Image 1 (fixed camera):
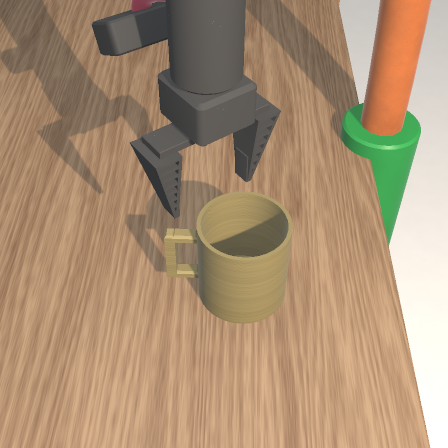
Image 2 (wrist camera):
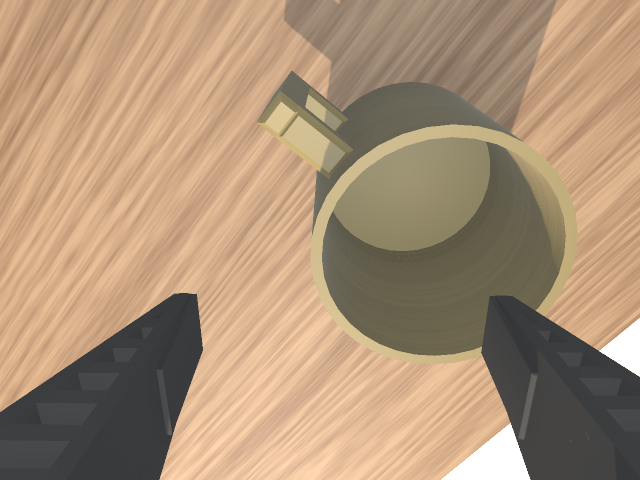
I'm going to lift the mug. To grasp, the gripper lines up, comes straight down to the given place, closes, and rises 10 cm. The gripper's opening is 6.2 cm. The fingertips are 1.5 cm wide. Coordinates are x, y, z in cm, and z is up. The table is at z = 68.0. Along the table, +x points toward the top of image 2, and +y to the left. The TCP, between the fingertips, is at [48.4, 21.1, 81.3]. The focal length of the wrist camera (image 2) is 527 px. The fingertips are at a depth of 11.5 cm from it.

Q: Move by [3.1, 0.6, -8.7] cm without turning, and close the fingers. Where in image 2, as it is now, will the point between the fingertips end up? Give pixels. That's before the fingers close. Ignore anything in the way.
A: [321, 106]

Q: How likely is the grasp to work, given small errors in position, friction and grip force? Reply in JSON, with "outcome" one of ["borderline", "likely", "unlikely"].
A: {"outcome": "unlikely"}

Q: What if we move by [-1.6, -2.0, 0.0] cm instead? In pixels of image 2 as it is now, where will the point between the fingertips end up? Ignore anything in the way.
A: [426, 383]

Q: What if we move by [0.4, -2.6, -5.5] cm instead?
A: [421, 215]

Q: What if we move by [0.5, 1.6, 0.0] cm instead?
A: [266, 304]

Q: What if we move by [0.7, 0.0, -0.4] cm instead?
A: [342, 286]

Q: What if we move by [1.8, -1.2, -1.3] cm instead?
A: [397, 225]

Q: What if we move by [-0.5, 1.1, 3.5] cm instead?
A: [279, 468]

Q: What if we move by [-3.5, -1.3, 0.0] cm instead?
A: [393, 444]
